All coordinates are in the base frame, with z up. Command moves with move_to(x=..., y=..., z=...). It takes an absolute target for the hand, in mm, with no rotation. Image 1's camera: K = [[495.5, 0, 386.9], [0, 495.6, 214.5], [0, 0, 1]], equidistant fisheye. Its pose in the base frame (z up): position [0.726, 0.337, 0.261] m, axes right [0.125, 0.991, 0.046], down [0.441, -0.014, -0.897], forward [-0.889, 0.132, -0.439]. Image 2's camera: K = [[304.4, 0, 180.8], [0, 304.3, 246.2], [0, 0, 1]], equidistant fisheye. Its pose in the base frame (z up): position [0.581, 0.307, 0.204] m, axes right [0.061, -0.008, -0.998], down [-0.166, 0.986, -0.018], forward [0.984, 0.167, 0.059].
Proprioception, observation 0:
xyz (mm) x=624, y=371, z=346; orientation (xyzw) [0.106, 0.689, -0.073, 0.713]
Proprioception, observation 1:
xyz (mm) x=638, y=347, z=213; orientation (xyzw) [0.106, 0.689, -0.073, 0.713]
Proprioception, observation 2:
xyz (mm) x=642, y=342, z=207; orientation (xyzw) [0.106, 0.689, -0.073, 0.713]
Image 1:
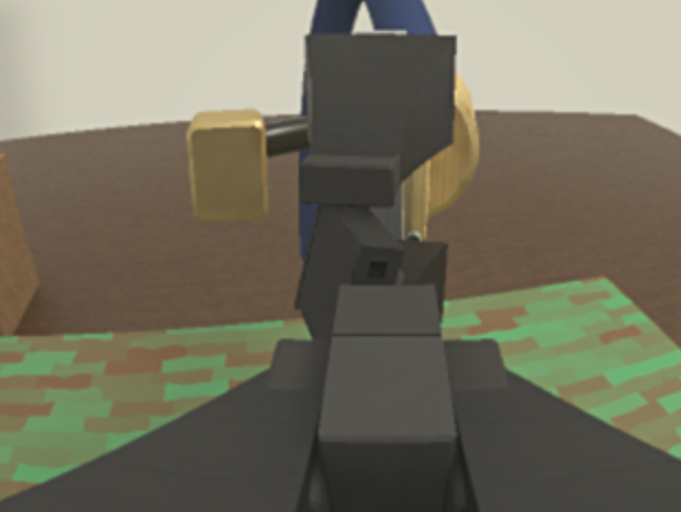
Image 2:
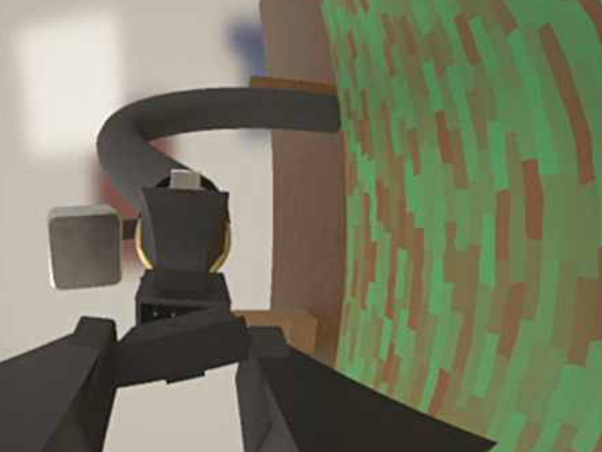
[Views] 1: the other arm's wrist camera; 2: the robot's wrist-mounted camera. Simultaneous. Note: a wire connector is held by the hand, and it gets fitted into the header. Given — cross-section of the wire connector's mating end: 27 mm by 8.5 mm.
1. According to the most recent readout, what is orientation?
[0.106, 0.689, -0.073, 0.713]
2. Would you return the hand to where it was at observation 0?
move_to(x=624, y=371, z=346)
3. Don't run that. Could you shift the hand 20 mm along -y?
move_to(x=642, y=322, z=207)
